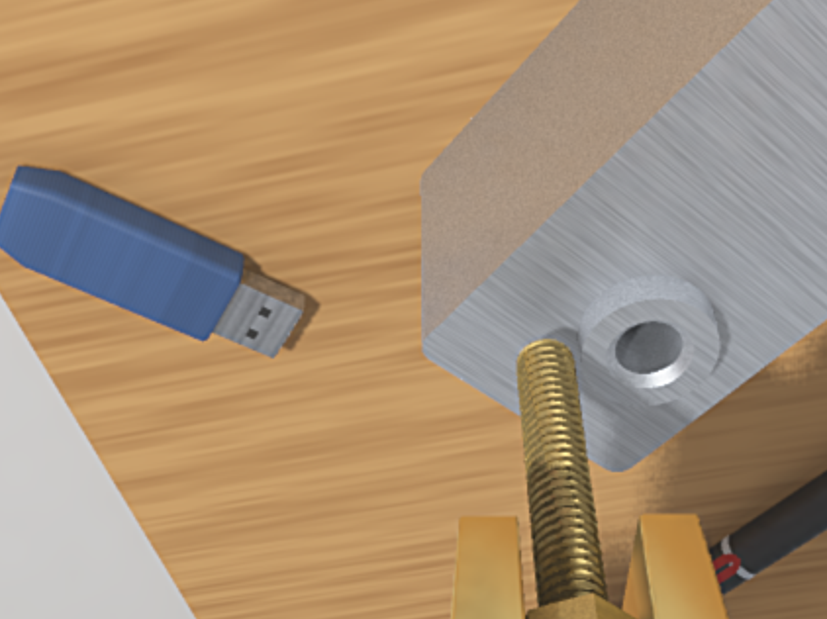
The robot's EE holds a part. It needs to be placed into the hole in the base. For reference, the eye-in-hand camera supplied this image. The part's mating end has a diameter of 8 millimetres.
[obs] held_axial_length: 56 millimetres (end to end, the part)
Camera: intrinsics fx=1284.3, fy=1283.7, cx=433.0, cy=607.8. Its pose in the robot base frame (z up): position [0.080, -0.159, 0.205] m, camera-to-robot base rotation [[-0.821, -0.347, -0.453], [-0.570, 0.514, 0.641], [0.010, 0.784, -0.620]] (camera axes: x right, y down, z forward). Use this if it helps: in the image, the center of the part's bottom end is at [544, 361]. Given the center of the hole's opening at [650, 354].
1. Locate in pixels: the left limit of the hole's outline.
[616, 360]
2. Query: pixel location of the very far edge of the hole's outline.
[652, 380]
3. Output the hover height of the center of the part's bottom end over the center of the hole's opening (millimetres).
2 mm
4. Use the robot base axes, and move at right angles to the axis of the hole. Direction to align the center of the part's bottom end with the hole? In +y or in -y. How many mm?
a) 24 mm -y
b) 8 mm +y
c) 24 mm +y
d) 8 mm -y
d
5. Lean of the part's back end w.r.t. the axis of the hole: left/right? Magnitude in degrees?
right, 1°
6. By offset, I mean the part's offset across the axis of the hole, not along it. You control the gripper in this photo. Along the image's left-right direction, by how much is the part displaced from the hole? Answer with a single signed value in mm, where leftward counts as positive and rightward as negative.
+14 mm
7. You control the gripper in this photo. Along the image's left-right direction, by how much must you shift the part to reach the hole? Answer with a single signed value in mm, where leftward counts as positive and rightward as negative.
-14 mm
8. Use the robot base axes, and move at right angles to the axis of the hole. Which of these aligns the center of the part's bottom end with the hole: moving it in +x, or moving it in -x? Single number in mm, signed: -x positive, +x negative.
12
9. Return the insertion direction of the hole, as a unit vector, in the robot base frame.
[0.00, 0.00, -1.00]
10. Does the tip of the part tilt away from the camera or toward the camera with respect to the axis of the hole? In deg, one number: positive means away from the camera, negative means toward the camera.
5
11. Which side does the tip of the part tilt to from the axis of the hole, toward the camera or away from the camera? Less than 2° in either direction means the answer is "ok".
away
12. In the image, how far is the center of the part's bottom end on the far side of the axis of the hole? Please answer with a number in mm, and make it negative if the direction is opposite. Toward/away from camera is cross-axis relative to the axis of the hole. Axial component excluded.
-3
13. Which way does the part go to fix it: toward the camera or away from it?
Away from the camera, 3 mm.
